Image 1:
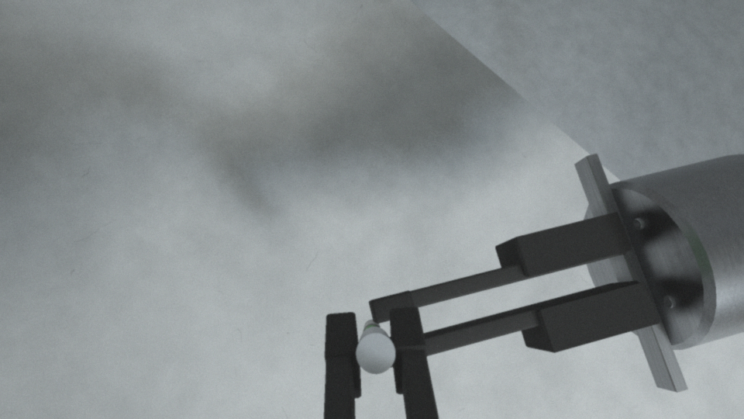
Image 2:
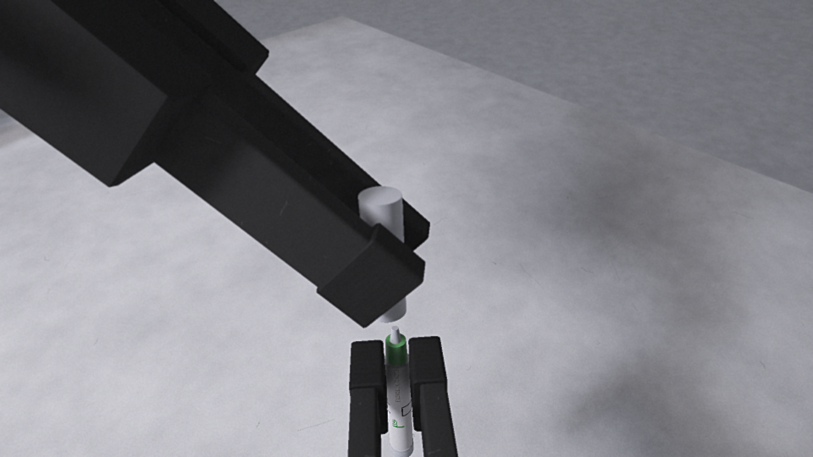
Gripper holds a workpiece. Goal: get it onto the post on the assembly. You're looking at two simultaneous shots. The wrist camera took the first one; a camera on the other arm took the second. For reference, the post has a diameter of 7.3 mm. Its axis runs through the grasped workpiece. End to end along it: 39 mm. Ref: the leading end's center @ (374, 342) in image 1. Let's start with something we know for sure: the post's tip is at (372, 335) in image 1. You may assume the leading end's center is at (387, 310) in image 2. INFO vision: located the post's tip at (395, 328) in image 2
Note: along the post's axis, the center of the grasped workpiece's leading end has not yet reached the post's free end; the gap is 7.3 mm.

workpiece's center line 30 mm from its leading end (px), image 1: (375, 350)
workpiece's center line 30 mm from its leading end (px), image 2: (382, 223)
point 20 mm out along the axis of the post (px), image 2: (392, 275)
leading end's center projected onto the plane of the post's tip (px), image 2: (388, 329)
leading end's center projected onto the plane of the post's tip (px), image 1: (374, 340)

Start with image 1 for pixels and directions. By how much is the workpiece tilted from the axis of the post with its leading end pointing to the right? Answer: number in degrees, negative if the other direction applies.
0

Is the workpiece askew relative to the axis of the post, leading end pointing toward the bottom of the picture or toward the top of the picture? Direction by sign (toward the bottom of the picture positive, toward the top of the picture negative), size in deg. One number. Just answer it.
0

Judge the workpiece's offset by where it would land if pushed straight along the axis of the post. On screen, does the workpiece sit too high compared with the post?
No

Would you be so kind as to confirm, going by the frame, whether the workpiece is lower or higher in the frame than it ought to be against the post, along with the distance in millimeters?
Lower, 1.8 mm

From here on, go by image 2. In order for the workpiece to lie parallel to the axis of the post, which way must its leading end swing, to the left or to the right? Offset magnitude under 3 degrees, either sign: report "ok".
ok

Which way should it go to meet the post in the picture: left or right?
Right
